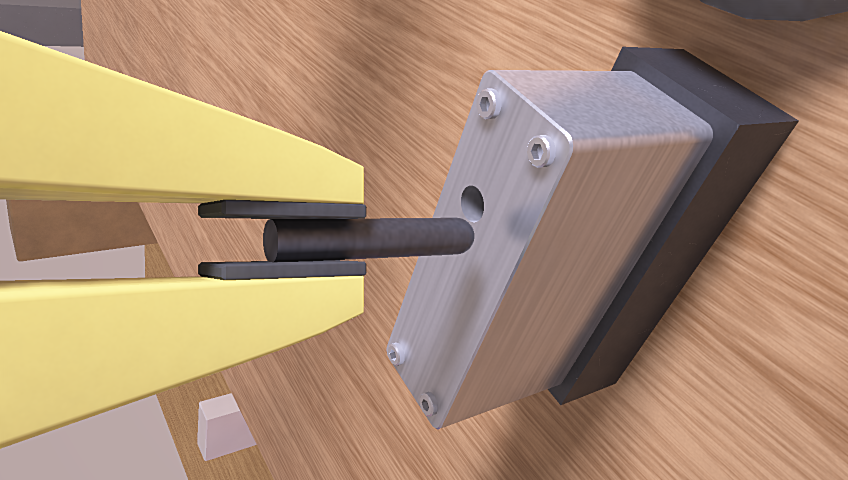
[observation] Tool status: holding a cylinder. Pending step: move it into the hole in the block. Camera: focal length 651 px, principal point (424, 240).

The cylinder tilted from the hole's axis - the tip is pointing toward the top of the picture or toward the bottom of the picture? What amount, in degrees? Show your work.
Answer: Tip at (470, 235)
30 mm back along its center line: (330, 239)
If it were straight, that would be at (333, 259)
The difference has a component of 19.9 px toward the top of the picture
At about 5.85 px/mm, that's 19.9 / 5.85 = 3.4 mm
Its tail end leans asin(3.4 / 30) = 7° that way, so its tip points toward the bottom of the picture
Final answer: Down, 7 deg
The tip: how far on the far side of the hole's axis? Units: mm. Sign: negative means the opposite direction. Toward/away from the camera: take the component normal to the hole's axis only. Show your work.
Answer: Tip at (470, 235), hole at (472, 203)
Gap along the axis ≈ 5.4 mm
Pushed straight in, it lands at (491, 232)
Its miss has a component of 14.8 px nearer to the camera
Scale that way ≈ 3.1 px/mm
Offset = 14.8 / 3.1 = 4.8 mm
Final answer: -4.8
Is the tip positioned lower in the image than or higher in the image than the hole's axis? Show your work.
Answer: Tip at (470, 235), hole at (472, 203)
Gap along the axis ≈ 5.4 mm
Pushed straight in, it lands at (491, 232)
Its miss has a component of 30.8 px toward the bottom of the picture
Scale that way ≈ 4.9 px/mm
Offset = 30.8 / 4.9 = 6.3 mm
Final answer: Lower
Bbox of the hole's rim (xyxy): [460, 185, 484, 222]
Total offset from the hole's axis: 7.9 mm
